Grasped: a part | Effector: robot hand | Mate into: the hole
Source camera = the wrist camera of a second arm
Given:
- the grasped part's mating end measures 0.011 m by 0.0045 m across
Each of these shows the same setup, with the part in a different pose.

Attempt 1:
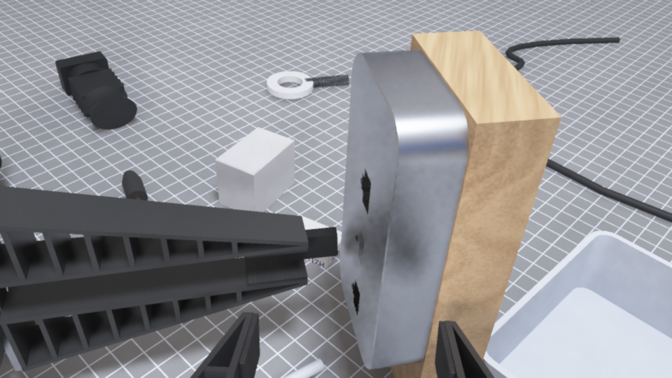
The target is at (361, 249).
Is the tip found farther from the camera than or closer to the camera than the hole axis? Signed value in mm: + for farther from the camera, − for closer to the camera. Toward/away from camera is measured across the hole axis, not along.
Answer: 32.0
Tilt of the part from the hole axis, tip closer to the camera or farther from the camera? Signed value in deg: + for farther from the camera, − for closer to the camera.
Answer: -5.5
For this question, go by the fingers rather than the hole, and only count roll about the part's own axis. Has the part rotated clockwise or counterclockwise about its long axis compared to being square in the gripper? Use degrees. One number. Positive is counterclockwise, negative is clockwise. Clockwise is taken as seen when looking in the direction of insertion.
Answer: -0.1
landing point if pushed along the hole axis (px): (342, 240)
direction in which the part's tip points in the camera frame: [0.99, -0.10, 0.08]
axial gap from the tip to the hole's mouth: 1.9 mm

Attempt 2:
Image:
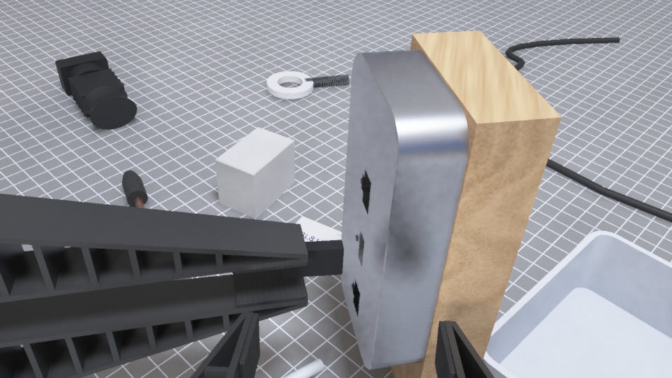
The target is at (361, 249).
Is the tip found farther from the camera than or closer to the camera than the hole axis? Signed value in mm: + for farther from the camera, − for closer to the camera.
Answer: -1.6
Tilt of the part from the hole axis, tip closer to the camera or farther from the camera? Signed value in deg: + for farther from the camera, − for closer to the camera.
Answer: -3.3
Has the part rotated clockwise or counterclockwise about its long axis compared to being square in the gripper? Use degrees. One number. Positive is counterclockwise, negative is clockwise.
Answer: 0.0
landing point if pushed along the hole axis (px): (362, 254)
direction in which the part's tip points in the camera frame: [0.99, -0.04, 0.11]
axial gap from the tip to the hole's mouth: 6.8 mm

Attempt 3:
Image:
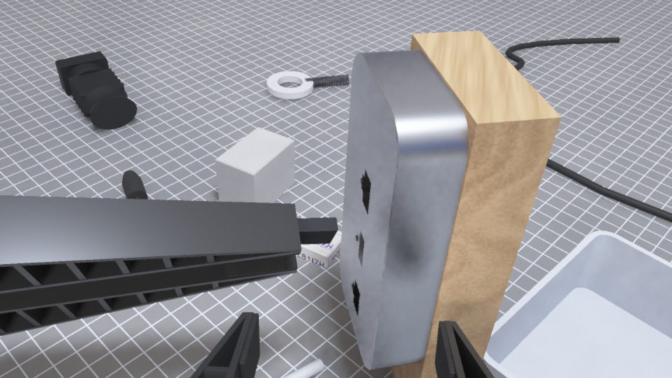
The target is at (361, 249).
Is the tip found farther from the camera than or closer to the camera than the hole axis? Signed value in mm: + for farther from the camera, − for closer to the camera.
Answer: -4.7
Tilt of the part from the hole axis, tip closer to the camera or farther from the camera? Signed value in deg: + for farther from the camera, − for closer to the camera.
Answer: 5.0
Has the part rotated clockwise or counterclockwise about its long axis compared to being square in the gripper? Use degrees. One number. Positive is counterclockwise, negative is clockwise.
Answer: 0.1
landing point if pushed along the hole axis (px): (362, 227)
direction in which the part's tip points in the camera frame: [0.97, -0.02, 0.25]
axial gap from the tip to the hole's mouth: 9.2 mm

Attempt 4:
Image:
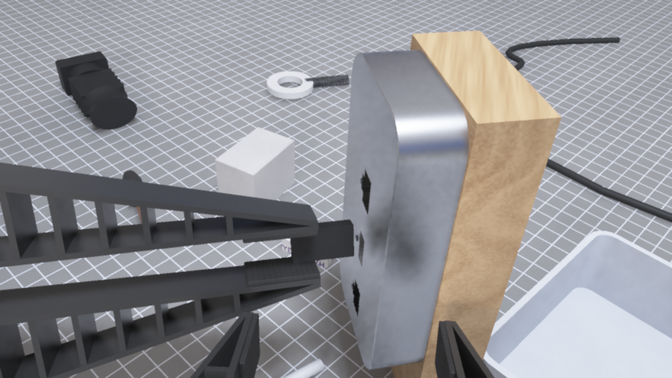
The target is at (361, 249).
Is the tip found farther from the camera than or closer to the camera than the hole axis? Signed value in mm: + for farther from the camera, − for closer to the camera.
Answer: -3.3
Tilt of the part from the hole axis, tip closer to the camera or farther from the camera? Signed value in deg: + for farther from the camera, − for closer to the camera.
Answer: 0.0
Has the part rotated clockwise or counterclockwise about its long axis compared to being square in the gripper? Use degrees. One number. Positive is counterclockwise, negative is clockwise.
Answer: 0.0
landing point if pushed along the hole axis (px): (362, 236)
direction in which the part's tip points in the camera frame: [0.98, -0.09, 0.18]
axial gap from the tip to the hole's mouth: 3.1 mm
